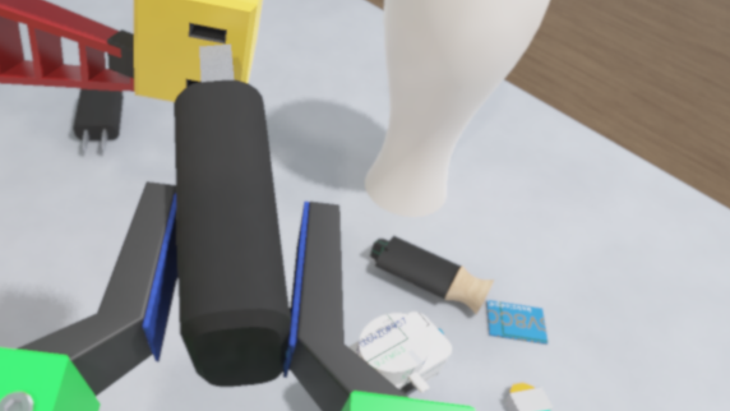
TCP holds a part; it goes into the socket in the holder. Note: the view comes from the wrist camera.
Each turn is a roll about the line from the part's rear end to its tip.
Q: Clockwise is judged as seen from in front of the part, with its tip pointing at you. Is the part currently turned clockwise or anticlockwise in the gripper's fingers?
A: Clockwise
